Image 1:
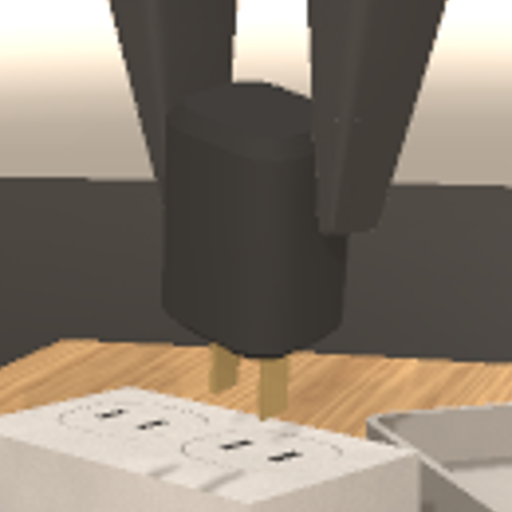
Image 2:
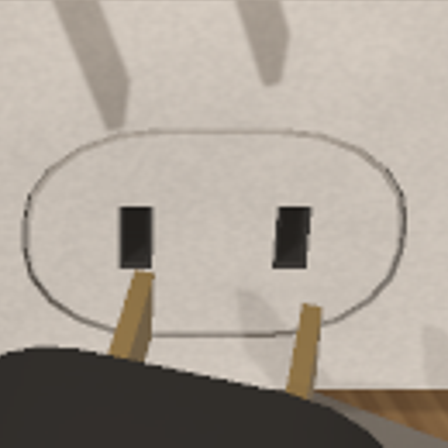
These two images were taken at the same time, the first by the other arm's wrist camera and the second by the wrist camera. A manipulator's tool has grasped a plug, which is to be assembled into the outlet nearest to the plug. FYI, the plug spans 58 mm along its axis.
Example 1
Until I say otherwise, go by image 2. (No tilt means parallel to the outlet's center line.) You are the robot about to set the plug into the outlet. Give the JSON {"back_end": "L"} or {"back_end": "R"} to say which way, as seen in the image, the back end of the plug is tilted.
{"back_end": "L"}

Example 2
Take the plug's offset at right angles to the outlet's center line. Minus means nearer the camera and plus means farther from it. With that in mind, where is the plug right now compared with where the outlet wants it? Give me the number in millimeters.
-3 mm

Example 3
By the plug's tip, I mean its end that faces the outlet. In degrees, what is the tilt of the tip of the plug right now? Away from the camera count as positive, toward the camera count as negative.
+12°

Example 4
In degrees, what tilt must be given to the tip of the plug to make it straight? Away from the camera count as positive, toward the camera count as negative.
-12°
